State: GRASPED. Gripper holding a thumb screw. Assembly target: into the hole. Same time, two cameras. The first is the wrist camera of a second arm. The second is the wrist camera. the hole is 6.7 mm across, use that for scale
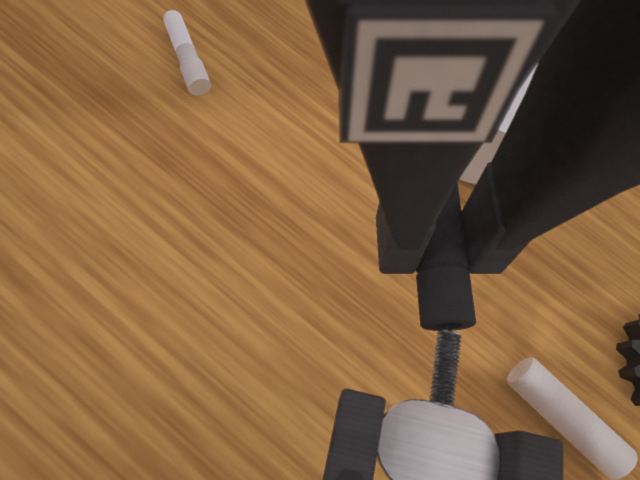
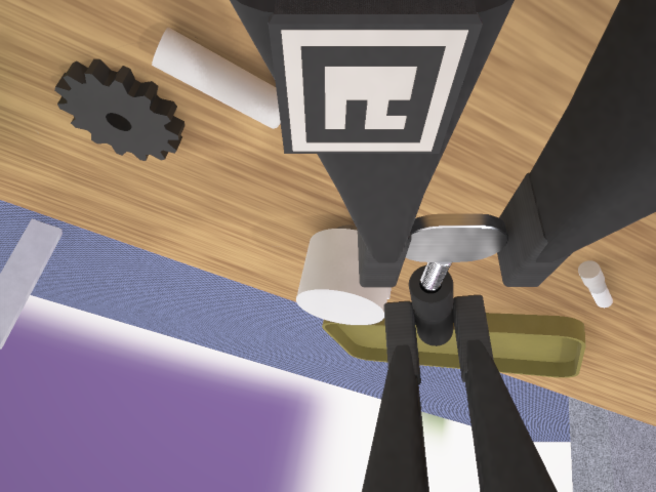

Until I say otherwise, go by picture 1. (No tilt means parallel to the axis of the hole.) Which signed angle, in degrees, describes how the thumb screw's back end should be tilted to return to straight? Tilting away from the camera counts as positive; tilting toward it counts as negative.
+6°
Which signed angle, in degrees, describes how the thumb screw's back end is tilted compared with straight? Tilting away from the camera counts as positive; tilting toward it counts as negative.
-6°
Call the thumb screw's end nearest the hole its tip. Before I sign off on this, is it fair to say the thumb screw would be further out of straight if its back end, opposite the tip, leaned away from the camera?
No
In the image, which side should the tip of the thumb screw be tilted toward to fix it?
Left
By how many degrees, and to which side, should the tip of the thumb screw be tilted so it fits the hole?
12° to the left
